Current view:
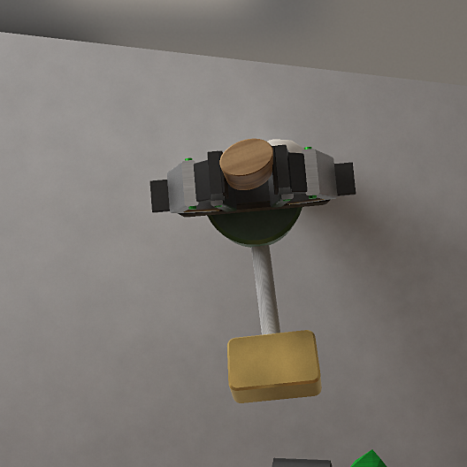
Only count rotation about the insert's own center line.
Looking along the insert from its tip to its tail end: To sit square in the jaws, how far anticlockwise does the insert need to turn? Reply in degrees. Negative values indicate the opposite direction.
-14

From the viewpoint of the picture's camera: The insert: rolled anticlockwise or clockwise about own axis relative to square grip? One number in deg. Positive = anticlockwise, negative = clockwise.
14

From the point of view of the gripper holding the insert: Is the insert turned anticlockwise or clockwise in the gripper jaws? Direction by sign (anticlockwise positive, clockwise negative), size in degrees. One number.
-14

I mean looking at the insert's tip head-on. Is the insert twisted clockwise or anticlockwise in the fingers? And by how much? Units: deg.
anticlockwise, 14°
